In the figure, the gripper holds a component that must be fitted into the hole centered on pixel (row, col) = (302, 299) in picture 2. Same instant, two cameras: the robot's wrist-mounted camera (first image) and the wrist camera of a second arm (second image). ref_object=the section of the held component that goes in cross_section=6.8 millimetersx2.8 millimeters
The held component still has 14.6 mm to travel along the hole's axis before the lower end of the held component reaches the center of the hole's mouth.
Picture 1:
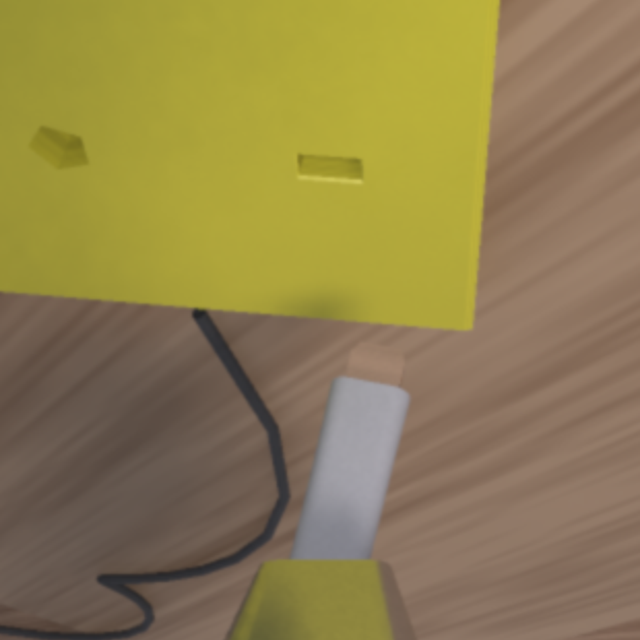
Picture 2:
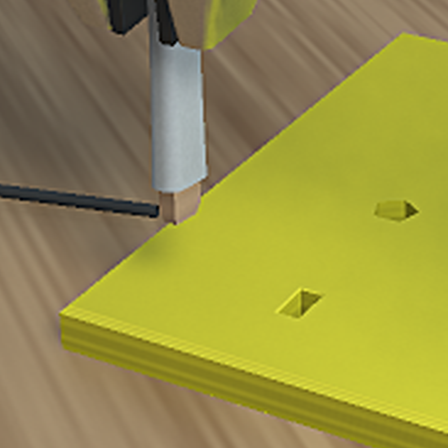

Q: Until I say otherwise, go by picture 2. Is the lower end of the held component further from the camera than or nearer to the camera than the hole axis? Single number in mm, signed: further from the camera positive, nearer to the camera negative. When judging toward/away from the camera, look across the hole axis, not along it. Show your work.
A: Picture 2: leading end at (180, 218), hole at (299, 302)
Picture 1: leading end at (380, 349), hole at (328, 169)
Let g be the gap along the axis, d the offset away from picture 2's camera, and s the offset to the right in picture 2
s ≈ -18.1 mm
In picture 2 it looks 13.0 mm out along the axis: 0.85 g + 0.53 d + 0.02 s = 13.0
In picture 1 it looks 10.7 mm across the axis (right is positive): -0.74 d - 0.67 s = 10.7
Solving: g = 14.5 mm, d = 1.9 mm
So: 1.9
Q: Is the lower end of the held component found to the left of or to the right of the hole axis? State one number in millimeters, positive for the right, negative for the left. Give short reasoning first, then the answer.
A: Leading end at (180, 218), hole at (299, 302)
Gap along the axis ≈ 14.6 mm
Pushed straight in, it lands at (184, 299)
Its miss has a component of 115.2 px to the left
Scale that way ≈ 6.37 px/mm
Offset = 115.2 / 6.37 = 18.1 mm
So: -18.1
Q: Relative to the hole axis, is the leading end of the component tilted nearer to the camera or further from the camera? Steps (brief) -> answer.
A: If it were straight, the component would be seen about 61° from end-on
It's seen about 66° from end-on
Its tail end leans 66 - 61 = 5° further from the camera, so its leading end points nearer to the camera
So: nearer
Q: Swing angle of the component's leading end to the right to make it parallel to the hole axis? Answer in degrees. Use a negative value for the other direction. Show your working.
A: Leading end at (180, 218)
20 mm back along its center line: (176, 94)
If it were straight, that would be at (175, 99)
The difference has a component of 0.8 px to the right
At about 6.77 px/mm, that's 0.8 / 6.77 = 0.1 mm
Its tail end leans asin(0.1 / 20) = 0° that way
So: 0
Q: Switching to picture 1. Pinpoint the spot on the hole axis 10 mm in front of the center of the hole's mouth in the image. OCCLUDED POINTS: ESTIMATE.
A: (316, 231)
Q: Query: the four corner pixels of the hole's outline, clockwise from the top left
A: (296, 155), (360, 160), (361, 181), (298, 177)
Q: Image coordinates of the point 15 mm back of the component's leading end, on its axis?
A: (354, 456)
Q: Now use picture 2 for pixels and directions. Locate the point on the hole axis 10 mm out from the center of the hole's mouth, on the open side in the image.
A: (299, 247)
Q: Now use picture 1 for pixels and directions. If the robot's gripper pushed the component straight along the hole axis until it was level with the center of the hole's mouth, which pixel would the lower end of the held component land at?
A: (393, 259)
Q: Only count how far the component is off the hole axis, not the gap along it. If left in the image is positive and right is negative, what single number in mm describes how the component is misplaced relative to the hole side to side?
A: -10.0 mm
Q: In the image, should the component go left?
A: Yes
